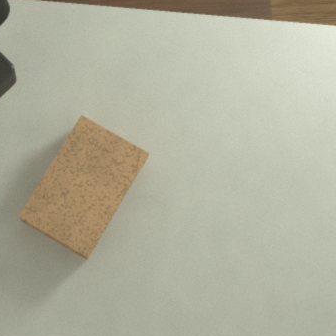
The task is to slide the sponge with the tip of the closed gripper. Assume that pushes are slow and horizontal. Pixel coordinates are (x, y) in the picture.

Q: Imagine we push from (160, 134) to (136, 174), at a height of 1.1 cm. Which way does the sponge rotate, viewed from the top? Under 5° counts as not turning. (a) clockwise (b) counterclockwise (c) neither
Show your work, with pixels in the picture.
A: In the picture, it goes mostly down.
The center of mass is at (84, 188).
The push's line passes right of the center of mass.
Pushing down, right of the center of mass, turns it clockwise.
Answer: a
